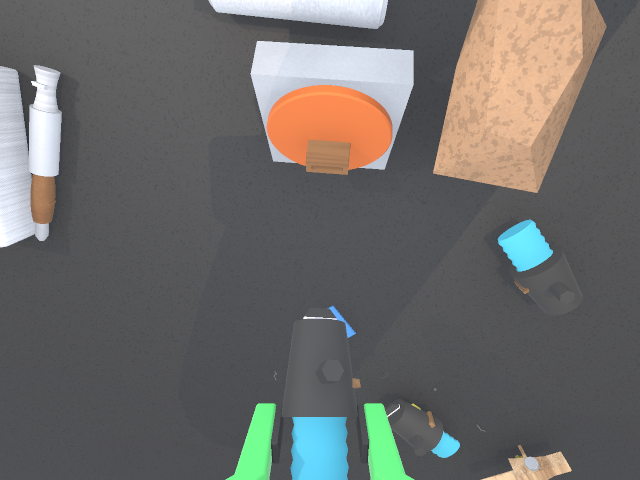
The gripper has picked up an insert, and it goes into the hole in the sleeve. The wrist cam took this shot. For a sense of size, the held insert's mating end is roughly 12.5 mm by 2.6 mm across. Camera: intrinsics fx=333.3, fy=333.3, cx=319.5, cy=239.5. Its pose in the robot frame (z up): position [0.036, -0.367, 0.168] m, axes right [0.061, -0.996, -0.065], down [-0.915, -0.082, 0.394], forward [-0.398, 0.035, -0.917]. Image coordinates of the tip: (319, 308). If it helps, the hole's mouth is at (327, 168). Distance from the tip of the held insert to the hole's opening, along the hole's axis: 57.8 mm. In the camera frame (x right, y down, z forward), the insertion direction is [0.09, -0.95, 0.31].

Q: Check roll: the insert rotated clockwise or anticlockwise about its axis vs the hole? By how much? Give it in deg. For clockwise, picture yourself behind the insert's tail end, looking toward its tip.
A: Clockwise, 12.9 degrees

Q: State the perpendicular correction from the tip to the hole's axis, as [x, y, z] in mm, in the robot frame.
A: [3.1, 2.1, 3.5]

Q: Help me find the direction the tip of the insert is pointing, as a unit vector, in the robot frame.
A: [0.62, 0.09, -0.78]

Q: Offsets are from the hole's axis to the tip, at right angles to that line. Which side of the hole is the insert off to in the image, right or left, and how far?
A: Right, 2.2 mm

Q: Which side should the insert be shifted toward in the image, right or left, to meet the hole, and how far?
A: Left, 2.2 mm

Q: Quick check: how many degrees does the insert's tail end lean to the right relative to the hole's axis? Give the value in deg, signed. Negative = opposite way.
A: 4.8

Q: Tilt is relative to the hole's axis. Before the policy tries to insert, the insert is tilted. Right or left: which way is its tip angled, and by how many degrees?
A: Left, 4.8 degrees

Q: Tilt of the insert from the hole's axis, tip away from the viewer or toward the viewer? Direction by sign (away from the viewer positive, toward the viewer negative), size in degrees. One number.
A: 9.6

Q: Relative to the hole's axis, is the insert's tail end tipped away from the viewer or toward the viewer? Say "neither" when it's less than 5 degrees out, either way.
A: Toward

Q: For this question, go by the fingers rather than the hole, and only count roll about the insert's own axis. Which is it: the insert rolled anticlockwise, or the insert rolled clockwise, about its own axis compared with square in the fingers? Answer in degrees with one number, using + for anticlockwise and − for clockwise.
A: -12.9

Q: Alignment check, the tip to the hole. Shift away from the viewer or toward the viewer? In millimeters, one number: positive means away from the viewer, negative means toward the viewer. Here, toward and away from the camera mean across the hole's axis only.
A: -4.6

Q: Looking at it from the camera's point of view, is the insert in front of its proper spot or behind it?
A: behind

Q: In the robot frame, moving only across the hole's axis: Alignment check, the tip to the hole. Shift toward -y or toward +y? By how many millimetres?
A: +y, 2.1 mm

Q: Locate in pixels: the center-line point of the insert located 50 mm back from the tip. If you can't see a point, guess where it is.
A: (319, 467)

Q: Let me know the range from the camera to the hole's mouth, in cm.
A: 14.4 cm

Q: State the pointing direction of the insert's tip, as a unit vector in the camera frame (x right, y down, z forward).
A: [0.00, -0.88, 0.47]

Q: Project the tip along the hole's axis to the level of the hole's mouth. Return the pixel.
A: (331, 174)

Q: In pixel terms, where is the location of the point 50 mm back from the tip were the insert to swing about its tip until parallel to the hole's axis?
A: (306, 460)
